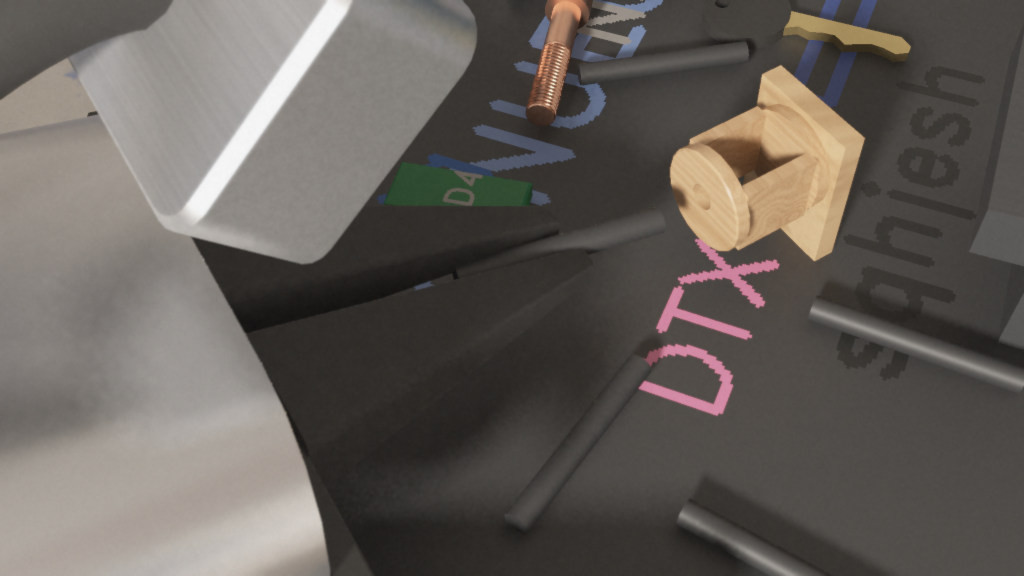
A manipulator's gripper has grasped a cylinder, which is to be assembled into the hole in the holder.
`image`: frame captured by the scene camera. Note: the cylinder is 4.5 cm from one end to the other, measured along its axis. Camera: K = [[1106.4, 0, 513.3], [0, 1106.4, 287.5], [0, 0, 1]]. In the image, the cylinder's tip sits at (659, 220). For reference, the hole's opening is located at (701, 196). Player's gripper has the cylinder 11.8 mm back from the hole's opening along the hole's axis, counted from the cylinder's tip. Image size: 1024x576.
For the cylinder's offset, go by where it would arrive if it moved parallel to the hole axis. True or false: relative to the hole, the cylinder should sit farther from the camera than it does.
True
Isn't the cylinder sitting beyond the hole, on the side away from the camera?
No
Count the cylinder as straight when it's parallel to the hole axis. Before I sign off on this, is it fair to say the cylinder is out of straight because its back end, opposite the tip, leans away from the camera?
Yes
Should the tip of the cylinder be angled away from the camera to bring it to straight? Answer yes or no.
yes
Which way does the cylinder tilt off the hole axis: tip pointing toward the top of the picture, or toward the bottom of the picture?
Down
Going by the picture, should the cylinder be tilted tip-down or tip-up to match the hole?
tip-up
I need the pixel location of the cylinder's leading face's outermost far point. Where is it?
(654, 222)
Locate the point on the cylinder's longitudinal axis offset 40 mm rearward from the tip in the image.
(480, 271)
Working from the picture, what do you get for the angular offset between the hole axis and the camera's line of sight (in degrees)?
63.0°
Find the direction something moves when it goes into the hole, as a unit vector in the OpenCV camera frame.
[0.86, -0.43, 0.28]
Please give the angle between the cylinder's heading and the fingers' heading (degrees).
14.2°
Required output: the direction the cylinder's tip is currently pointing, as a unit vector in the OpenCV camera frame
[0.93, -0.27, 0.24]
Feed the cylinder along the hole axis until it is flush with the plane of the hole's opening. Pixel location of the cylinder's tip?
(704, 197)
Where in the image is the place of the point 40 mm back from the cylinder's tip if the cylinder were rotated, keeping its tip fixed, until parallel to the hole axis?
(495, 303)
